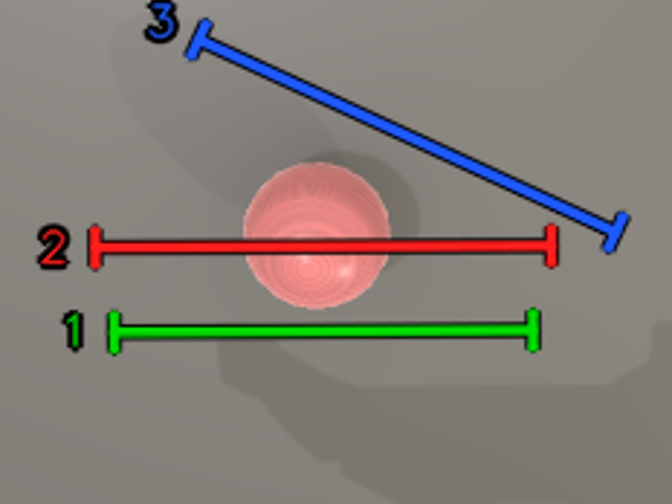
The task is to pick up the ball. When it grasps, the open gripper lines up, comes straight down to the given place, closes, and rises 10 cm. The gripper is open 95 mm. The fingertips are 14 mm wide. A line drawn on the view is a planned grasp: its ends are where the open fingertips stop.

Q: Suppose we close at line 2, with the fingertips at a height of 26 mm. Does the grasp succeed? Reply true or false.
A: false
